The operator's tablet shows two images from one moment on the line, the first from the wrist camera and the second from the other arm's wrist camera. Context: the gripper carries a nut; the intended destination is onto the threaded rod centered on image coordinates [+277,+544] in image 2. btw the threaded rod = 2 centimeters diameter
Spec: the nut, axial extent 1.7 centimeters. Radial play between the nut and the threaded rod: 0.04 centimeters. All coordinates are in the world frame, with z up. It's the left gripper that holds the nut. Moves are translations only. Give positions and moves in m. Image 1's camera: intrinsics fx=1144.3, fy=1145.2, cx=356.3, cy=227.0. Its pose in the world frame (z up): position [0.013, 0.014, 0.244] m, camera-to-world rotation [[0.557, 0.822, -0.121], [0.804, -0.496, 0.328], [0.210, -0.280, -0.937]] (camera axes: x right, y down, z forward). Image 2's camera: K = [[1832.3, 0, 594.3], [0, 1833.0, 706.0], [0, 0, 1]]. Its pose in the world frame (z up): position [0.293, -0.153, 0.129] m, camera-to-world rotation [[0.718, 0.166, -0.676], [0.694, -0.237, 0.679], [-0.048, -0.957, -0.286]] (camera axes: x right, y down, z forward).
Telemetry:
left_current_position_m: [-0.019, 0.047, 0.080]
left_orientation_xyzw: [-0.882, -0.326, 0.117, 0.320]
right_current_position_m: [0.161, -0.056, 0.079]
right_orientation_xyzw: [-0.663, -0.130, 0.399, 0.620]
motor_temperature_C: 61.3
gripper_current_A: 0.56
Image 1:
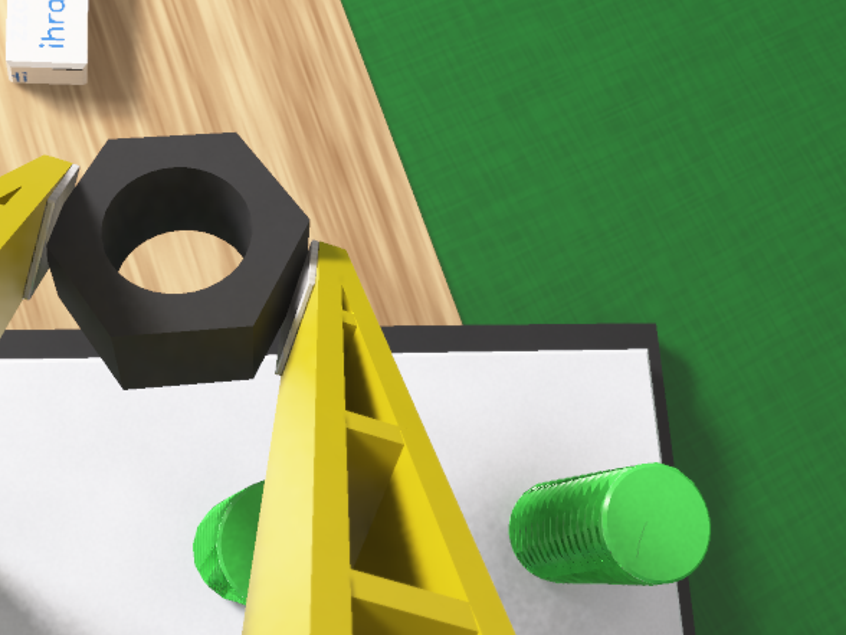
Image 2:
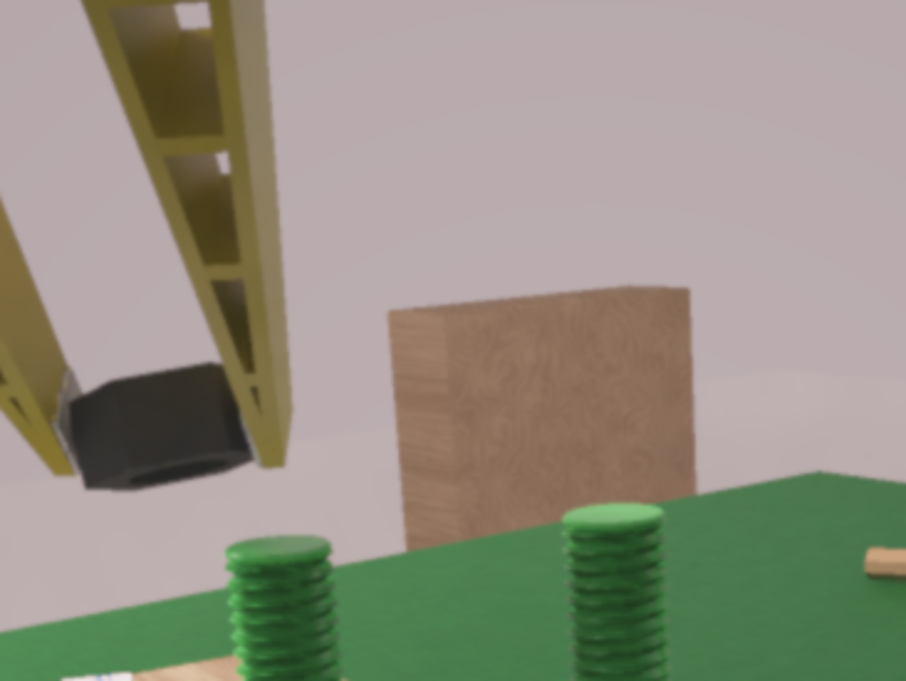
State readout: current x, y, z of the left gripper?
[-0.019, 0.047, 0.080]
